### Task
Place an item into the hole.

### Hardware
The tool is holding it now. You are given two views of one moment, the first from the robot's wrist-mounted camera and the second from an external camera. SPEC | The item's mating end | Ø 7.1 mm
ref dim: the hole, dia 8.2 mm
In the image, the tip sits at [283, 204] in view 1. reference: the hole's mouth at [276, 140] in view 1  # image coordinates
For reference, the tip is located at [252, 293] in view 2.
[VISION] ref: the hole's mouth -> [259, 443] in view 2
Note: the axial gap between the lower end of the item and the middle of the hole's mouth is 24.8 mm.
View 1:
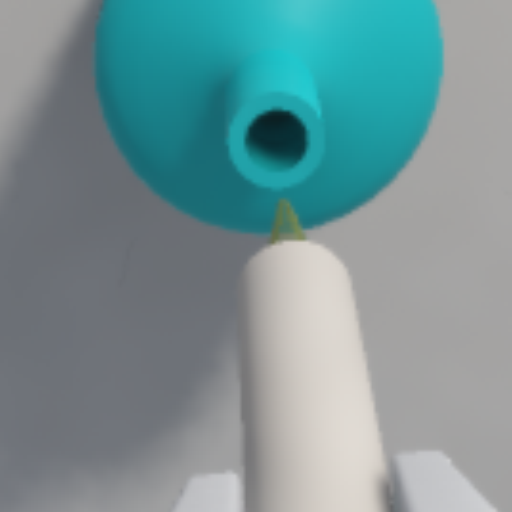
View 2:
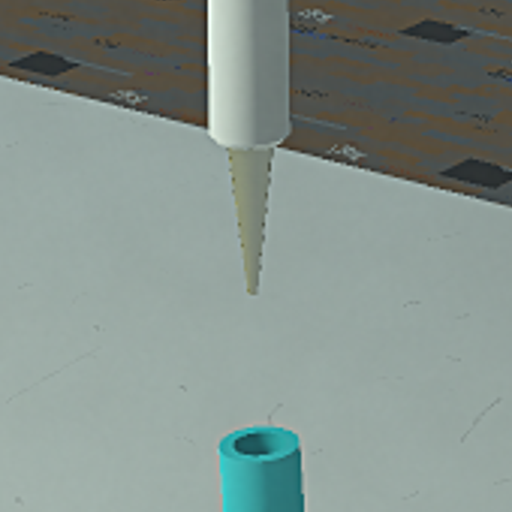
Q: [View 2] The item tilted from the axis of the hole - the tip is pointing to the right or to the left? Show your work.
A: Tip at [252, 293]
30 mm back along its center line: [249, 104]
If it were straight, that would be at [239, 108]
The difference has a component of 10.7 px to the right
At about 6.69 px/mm, that's 10.7 / 6.69 = 1.6 mm
Its back end leans asin(1.6 / 30) = 3° that way, so its tip points to the left
Final answer: left
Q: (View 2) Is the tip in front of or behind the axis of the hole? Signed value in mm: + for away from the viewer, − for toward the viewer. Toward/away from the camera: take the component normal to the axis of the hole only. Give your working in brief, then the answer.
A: View 2: tip at [252, 293], hole at [259, 443]
View 1: tip at [283, 204], hole at [276, 140]
Let g be the gap along the axis, d the offset away from view 2's camera, and s the offset to the right in view 2
s ≈ 0.7 mm
In view 2 it looks 22.7 mm out along the axis: 0.9 g + 0.43 d = 22.7
In view 1 it looks 0.0 mm across the axis (right is positive): 0.72 d - 0.69 s = 0.0
Solving: g = 24.9 mm, d = 0.7 mm
Final answer: 0.7
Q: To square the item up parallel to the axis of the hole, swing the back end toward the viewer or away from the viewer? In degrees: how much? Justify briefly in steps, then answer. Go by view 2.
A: Tip at [252, 293]
30 mm back along its center line: [249, 104]
If it were straight, that would be at [239, 108]
The difference has a component of 3.7 px away from the viewer
At about 2.32 px/mm, that's 3.7 / 2.32 = 1.6 mm
Its back end leans asin(1.6 / 30) = 3° that way, so its tip points toward the viewer
Final answer: toward, 3°
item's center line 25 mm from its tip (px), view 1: [293, 292]
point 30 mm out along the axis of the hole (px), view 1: [284, 210]
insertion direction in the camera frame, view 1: [-0.01, -0.45, 0.89]
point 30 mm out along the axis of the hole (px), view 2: [245, 263]
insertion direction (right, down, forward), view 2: [0.07, 0.95, 0.31]
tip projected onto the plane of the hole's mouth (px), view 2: [263, 441]
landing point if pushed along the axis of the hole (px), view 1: [277, 148]
